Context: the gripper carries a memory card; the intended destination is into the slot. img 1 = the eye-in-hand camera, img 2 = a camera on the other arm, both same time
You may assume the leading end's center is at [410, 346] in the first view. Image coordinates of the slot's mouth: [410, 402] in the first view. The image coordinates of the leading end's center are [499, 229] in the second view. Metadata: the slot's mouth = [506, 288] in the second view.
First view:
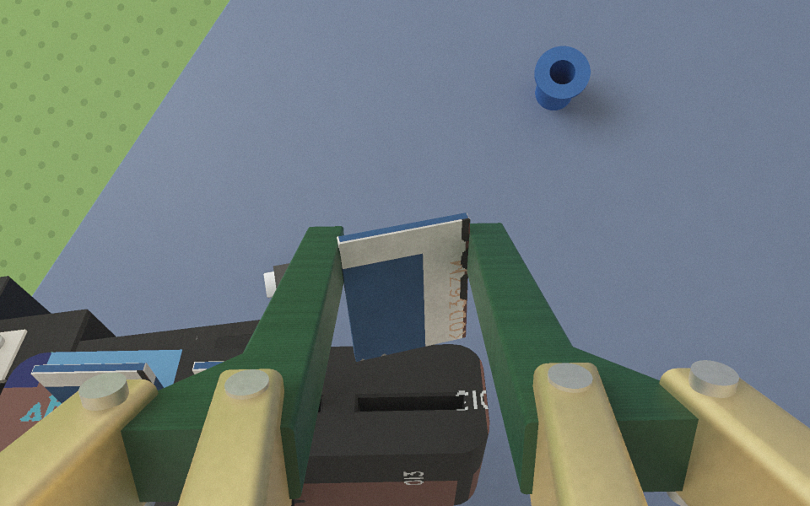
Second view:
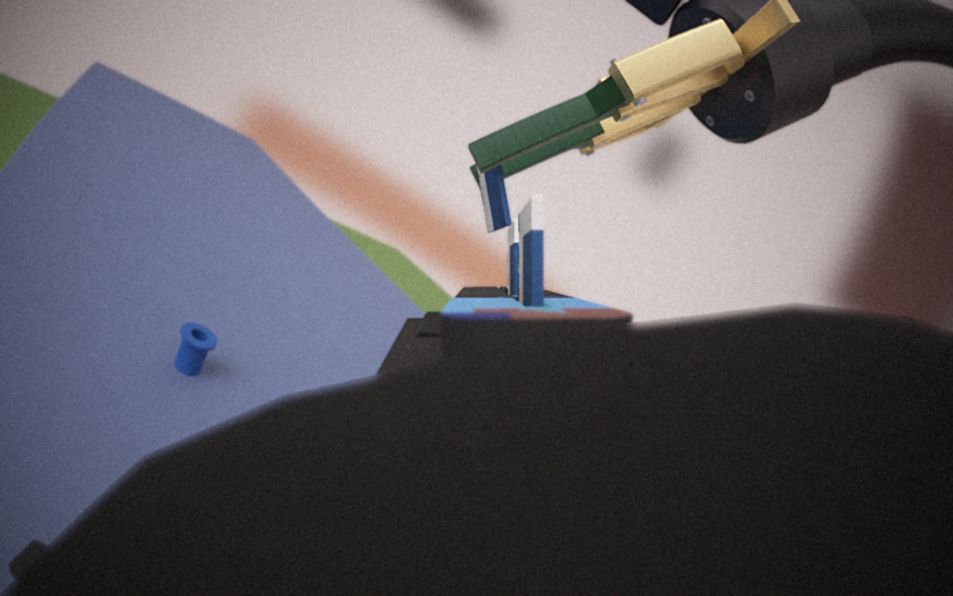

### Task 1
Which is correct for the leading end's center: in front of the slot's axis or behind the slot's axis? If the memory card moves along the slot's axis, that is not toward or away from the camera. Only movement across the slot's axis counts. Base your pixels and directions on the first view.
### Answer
behind
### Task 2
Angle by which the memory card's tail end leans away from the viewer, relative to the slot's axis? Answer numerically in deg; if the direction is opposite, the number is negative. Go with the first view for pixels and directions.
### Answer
10
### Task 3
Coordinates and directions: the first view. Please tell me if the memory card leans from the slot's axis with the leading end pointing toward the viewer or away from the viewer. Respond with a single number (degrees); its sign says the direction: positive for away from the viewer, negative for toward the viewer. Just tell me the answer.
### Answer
-10
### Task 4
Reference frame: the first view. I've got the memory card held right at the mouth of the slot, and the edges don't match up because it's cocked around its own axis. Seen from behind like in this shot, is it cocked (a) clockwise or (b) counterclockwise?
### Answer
b
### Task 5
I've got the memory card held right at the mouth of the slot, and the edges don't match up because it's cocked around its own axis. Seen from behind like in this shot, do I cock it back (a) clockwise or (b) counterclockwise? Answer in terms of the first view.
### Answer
a
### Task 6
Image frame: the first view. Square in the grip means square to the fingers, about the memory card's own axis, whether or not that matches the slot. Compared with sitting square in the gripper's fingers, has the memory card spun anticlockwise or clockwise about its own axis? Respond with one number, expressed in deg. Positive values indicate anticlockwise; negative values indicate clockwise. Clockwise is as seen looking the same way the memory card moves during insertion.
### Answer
14
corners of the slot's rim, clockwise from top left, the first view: [357, 396], [463, 394], [465, 408], [357, 410]
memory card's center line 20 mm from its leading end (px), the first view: [406, 276]
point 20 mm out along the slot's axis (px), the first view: [410, 359]
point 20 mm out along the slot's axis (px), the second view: [506, 232]
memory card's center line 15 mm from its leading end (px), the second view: [492, 188]
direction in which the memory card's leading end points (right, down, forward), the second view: [0.17, 0.98, 0.08]
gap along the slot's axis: 21.1 mm
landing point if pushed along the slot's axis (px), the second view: [499, 288]
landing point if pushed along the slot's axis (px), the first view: [411, 392]
